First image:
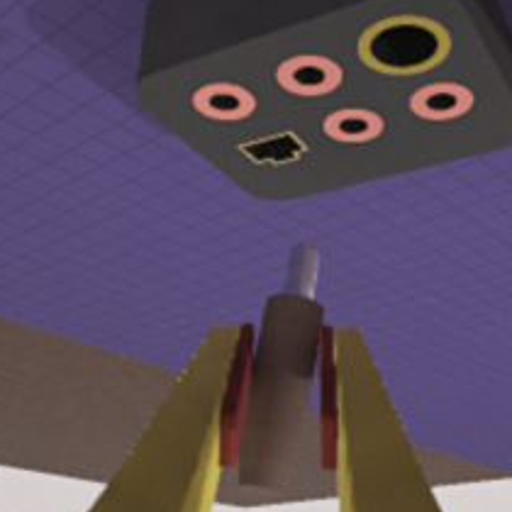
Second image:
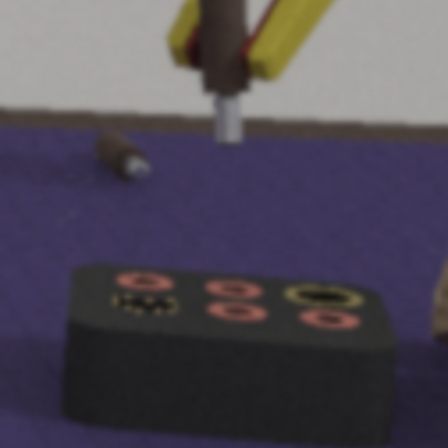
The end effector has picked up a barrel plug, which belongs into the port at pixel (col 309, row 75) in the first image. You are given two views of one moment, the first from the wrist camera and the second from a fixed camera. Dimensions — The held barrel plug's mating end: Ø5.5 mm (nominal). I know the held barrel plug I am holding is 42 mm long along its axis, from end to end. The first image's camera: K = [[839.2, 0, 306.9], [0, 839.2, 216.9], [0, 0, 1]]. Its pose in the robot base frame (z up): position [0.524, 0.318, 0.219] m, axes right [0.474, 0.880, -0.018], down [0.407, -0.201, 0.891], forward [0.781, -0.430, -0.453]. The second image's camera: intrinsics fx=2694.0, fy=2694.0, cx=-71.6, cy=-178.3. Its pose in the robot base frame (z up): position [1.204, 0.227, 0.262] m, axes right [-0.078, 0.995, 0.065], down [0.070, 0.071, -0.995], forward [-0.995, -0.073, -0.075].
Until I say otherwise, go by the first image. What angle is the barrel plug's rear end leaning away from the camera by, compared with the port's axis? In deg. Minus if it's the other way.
-2
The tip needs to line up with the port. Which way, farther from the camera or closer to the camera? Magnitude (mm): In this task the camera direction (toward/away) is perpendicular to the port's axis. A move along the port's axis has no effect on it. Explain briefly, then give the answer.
The first image: tip at (305, 249), port at (309, 75)
The second image: tip at (229, 145), port at (233, 289)
Let g be the gap along the axis, d the offset away from the first image's camera, and s the offset to the right in the first image
s ≈ 0.0 mm
In the first image it looks 30.3 mm out along the axis: 0.8 g + 0.59 d = 30.3
In the second image it looks 29.6 mm out along the axis: 0.97 g - 0.21 d - 0.1 s = 29.6
Solving: g = 32.2 mm, d = 7.7 mm
Answer: Closer, 7.7 mm
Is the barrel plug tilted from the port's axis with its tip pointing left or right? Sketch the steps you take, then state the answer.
Tip at (305, 249)
30 mm back along its center line: (274, 415)
If it were straight, that would be at (302, 419)
The difference has a component of 27.7 px left
At about 6.23 px/mm, that's 27.7 / 6.23 = 4.4 mm
Its rear end leans asin(4.4 / 30) = 8° that way, so its tip points right
Answer: Right
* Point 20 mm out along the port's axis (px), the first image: (307, 168)
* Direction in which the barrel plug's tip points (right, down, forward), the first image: [0.17, -0.86, 0.47]
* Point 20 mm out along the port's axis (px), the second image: (240, 196)
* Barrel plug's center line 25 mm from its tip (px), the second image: (223, 25)
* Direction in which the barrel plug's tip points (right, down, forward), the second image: [0.04, 1.00, -0.03]
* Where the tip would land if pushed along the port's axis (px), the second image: (217, 295)
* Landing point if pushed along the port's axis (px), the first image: (309, 99)
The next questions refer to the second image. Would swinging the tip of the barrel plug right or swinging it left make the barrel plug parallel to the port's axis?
Left
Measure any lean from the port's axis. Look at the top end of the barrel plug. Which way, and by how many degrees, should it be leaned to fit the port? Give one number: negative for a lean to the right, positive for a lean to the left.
-7°
